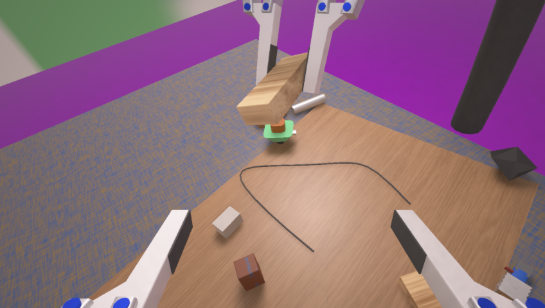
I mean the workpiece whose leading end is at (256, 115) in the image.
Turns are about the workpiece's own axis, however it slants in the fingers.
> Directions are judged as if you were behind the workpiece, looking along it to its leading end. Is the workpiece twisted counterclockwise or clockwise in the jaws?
clockwise

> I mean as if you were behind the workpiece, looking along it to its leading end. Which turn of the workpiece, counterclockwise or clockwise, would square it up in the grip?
counterclockwise

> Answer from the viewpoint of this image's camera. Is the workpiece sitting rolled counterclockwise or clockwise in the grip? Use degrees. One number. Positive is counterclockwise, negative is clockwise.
+16.2
